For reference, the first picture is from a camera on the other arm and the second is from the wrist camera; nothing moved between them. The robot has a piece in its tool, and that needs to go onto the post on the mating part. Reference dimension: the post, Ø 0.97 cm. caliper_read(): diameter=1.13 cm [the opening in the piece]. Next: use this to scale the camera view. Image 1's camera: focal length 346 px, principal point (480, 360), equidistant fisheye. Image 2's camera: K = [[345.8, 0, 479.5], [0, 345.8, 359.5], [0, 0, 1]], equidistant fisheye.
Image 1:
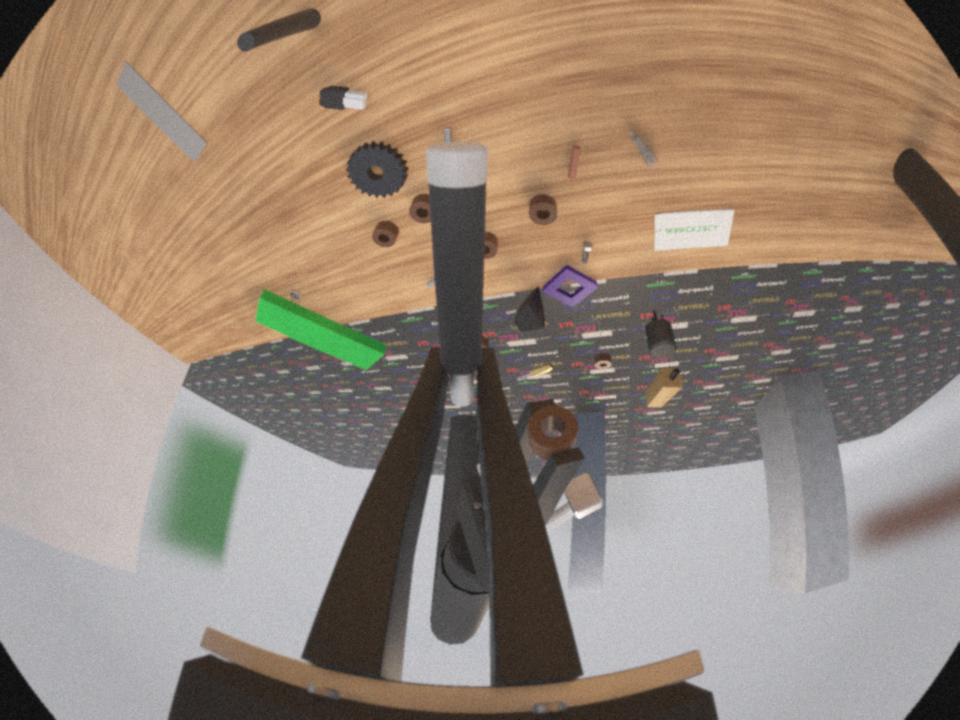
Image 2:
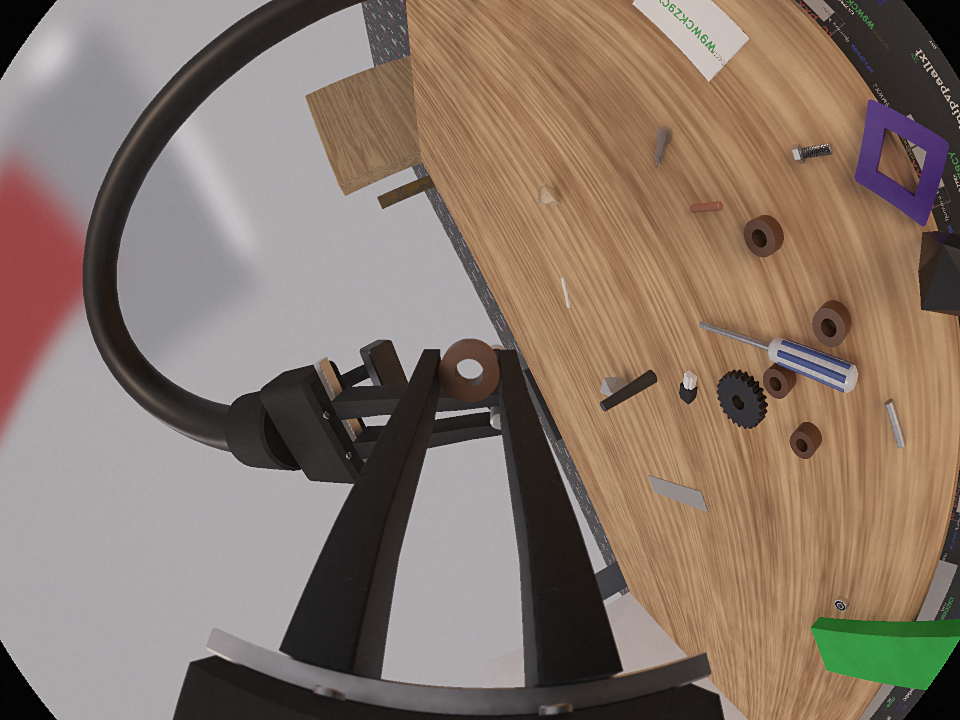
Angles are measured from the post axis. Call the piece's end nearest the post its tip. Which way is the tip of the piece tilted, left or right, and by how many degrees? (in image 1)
Left, 9 degrees

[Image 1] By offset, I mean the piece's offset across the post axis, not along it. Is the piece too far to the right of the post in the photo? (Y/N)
Y

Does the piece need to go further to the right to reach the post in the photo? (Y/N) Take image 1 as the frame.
N

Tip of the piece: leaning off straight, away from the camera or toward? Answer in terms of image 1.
Toward

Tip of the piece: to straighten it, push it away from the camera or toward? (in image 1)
Away

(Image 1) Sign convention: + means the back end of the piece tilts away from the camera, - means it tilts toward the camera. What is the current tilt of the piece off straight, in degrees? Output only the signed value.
+5
